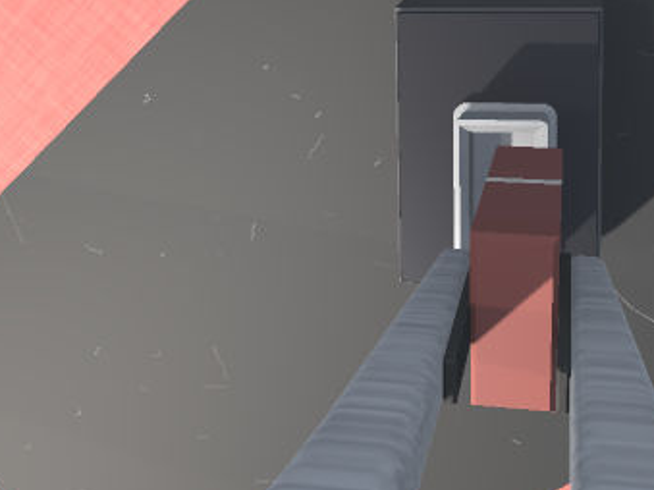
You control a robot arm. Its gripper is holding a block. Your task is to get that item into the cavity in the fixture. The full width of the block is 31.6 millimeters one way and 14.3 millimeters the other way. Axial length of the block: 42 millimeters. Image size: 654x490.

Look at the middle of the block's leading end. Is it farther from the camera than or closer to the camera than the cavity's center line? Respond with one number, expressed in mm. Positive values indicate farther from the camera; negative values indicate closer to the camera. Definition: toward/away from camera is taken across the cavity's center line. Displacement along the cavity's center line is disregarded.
-2.8

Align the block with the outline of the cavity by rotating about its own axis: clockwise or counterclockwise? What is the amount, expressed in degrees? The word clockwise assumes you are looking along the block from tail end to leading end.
1° counterclockwise

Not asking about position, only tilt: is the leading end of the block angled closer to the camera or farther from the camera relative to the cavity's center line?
Closer

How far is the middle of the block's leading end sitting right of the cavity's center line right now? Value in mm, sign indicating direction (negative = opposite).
+6.9

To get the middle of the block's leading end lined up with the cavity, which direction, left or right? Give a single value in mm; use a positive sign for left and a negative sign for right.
+6.9
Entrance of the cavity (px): [500, 201]
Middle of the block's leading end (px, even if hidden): [528, 212]
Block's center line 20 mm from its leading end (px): [522, 257]
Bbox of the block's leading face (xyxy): [500, 148, 558, 275]
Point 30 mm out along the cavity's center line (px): [485, 250]
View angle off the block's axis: 25°
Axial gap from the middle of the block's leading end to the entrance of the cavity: 10.4 mm
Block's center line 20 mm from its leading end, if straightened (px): [523, 246]
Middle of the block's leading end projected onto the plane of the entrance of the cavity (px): [531, 198]
